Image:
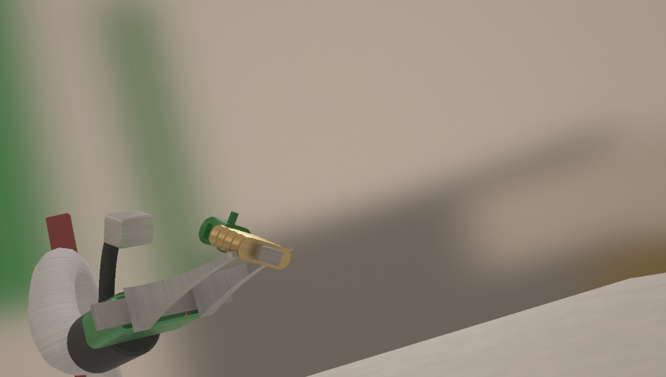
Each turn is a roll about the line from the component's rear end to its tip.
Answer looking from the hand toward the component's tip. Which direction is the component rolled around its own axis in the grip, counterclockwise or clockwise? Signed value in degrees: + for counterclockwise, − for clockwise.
17

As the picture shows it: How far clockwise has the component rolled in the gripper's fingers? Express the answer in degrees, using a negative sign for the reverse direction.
17

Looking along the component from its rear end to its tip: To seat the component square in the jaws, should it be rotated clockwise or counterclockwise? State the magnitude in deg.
17° clockwise
